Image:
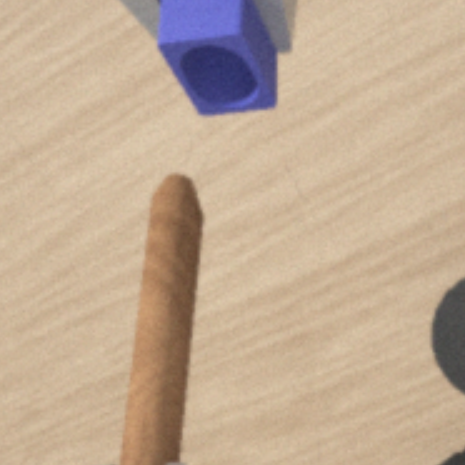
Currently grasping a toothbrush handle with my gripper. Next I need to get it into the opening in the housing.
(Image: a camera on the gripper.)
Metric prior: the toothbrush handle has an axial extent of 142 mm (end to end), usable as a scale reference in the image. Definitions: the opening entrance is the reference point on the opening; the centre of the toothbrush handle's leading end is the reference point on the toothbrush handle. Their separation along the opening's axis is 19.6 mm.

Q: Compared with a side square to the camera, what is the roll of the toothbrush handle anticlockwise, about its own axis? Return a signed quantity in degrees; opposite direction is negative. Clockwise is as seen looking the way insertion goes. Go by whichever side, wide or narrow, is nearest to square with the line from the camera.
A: 16.4

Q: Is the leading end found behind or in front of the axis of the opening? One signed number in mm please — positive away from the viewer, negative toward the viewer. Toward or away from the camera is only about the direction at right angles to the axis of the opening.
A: 1.9

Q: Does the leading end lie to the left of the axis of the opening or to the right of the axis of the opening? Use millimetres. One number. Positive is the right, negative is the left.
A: -5.0

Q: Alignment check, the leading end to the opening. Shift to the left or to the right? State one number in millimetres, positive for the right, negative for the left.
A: 5.0

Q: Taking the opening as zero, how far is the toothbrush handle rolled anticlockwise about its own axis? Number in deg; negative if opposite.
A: -10.6

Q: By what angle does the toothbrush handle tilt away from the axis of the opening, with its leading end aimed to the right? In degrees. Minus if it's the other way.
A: 2.2
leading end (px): (180, 185)
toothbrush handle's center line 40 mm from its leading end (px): (153, 431)
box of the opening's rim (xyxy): [180, 45, 258, 107]
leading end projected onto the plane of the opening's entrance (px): (187, 80)
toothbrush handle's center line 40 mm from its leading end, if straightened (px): (165, 431)
